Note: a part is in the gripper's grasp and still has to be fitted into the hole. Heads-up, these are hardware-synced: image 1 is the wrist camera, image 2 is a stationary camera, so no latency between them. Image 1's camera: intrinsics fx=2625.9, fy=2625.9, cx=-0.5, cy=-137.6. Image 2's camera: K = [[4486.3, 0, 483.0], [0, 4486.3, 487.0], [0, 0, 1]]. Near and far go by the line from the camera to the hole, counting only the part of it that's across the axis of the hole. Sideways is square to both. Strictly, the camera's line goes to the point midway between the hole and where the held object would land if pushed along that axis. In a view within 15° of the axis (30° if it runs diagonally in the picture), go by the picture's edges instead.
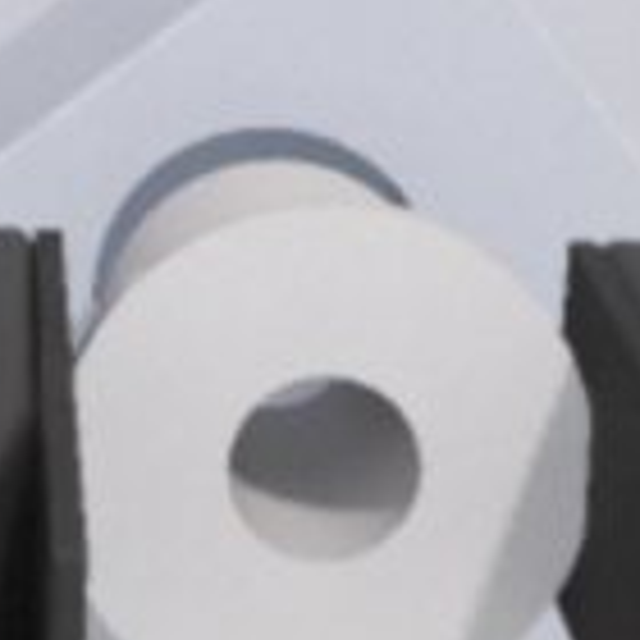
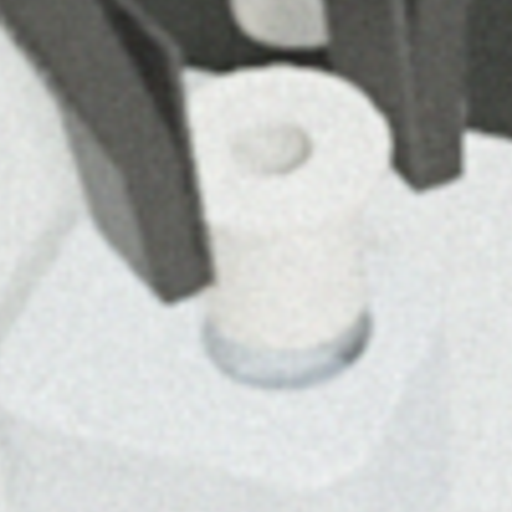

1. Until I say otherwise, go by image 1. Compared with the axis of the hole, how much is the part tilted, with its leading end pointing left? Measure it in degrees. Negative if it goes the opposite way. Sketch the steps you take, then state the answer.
Leading end at [272, 327]
20 mm back along its center line: [316, 446]
If it were straight, that would be at [315, 448]
The difference has a component of 0.6 px right
At about 19.5 px/mm, that's 0.6 / 19.5 = 0.0 mm
Its back end leans asin(0.0 / 20) = 0° that way
Answer: 0
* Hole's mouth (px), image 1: [264, 295]
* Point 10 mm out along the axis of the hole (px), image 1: [283, 346]
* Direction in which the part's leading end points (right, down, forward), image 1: [-0.01, -0.13, 0.99]
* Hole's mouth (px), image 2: [286, 329]
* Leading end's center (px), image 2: [285, 289]
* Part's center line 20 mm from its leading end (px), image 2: [274, 169]
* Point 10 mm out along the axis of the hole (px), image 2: [281, 270]
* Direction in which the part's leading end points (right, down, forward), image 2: [0.03, 0.67, 0.74]
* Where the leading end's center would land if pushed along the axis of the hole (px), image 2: [289, 328]
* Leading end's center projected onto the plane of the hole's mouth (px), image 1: [259, 293]
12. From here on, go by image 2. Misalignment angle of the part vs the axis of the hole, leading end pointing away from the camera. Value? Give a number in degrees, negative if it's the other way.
0
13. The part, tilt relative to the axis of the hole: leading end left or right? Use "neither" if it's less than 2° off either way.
neither
